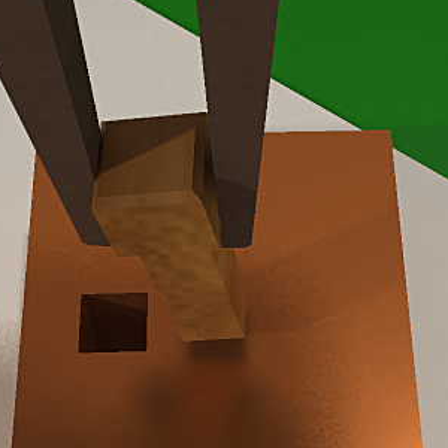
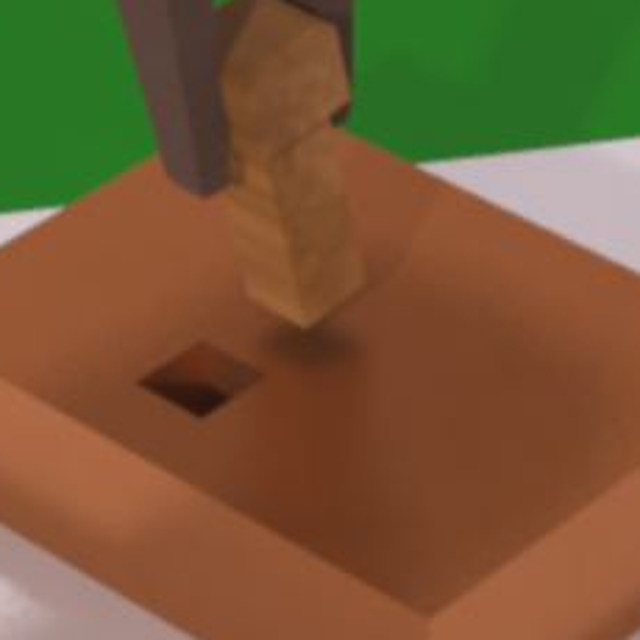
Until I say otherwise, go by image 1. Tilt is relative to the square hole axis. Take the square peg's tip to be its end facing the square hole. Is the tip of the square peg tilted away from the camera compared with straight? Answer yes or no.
no
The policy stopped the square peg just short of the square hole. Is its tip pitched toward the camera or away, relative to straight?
Its tip is pitched toward the camera.
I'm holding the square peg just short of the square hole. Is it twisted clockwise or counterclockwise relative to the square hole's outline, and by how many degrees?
Clockwise, 3 degrees.
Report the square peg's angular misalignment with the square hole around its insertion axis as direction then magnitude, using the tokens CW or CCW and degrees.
CW 3
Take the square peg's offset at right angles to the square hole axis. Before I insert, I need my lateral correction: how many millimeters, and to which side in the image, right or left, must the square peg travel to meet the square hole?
15.5 mm, left
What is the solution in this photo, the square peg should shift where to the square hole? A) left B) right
A
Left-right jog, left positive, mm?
15.5 mm
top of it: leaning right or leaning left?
left
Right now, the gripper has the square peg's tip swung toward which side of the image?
Right
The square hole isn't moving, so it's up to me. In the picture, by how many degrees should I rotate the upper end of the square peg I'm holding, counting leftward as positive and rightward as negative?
-9°
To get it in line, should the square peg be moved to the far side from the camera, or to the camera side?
To the far side from the camera, 4.1 mm.
